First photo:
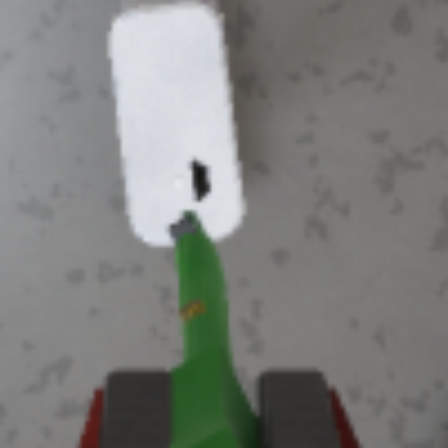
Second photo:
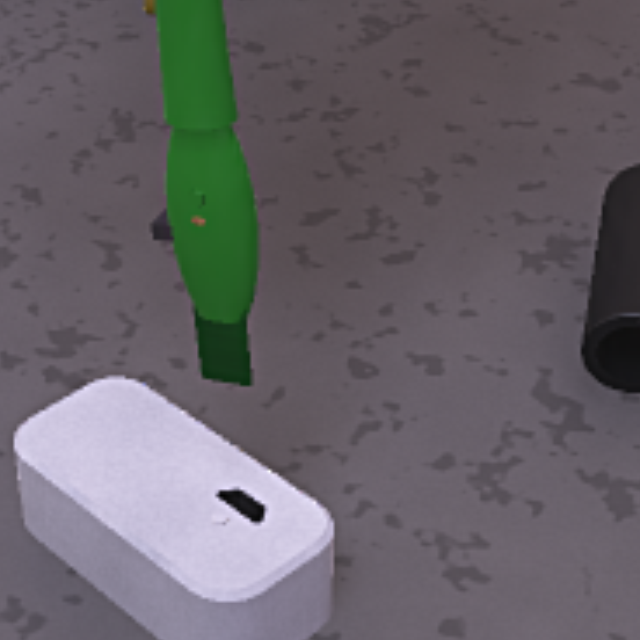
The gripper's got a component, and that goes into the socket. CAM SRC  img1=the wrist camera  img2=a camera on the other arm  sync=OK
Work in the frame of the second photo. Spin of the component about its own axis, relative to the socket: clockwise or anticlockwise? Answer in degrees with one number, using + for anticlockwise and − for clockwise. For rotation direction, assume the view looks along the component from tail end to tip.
21
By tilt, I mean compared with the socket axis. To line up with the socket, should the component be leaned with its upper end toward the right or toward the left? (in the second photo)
Its upper end should be leaned toward the right.
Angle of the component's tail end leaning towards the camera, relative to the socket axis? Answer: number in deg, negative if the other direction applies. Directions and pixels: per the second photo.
-7
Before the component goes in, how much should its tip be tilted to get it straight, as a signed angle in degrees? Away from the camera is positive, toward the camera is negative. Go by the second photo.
+7°
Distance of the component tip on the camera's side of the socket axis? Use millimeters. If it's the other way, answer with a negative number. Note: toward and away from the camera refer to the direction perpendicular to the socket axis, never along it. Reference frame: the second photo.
0.3
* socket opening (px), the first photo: (201, 180)
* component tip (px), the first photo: (196, 225)
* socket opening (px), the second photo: (244, 503)
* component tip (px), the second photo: (230, 378)
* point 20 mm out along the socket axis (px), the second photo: (241, 387)
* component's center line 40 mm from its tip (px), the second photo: (197, 80)
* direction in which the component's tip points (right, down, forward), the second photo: [0.14, 0.85, 0.52]
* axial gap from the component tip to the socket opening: 21.7 mm
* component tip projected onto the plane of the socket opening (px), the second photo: (233, 505)
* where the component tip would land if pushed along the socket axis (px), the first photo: (194, 177)
